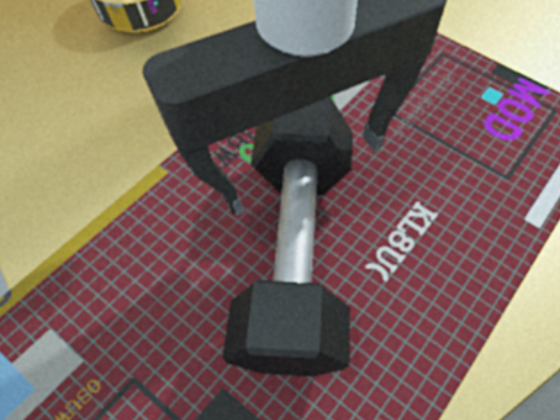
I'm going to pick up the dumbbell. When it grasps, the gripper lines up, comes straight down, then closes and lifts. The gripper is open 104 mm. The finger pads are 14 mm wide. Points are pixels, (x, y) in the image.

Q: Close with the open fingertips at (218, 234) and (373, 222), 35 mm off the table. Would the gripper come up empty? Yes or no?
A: Yes
